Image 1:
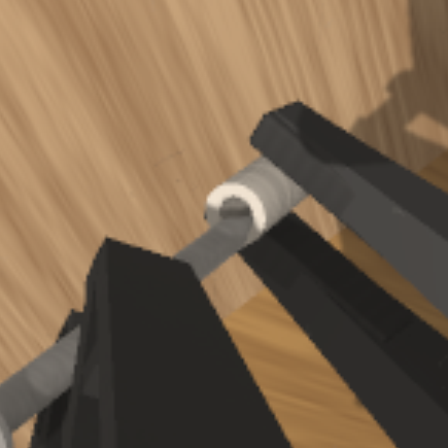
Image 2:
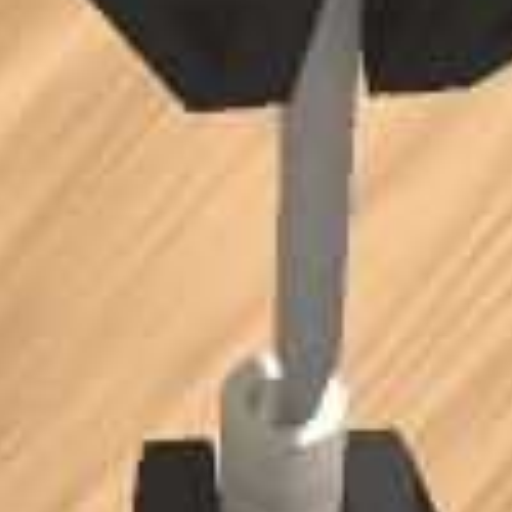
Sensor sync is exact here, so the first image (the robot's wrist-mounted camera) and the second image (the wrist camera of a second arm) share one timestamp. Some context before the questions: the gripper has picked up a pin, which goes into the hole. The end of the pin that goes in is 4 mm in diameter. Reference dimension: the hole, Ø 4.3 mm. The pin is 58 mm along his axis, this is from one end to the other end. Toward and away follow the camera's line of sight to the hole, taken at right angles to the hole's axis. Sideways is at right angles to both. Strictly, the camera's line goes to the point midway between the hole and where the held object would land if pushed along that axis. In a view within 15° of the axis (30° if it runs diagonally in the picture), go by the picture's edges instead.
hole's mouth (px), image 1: (234, 214)
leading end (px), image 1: (251, 218)
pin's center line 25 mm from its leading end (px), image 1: (152, 295)
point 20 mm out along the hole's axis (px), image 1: (156, 275)
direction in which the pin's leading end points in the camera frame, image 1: [0.50, -0.40, 0.77]
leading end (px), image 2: (304, 420)
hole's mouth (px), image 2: (283, 398)
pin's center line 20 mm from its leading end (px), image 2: (315, 176)
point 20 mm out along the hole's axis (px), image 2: (289, 158)
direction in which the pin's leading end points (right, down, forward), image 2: [0.10, 0.80, 0.59]
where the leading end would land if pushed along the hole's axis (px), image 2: (304, 422)
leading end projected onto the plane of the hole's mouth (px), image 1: (252, 218)
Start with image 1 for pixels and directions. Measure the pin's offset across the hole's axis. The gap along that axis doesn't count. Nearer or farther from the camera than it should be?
nearer
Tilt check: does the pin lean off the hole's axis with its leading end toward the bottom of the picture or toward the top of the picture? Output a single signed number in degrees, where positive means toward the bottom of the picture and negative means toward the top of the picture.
0.5
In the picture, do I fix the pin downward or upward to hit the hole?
Fix it upward in the picture.
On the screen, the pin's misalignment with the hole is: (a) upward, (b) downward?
(b) downward
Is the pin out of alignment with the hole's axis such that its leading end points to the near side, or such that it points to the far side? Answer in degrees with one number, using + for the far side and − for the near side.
0.0
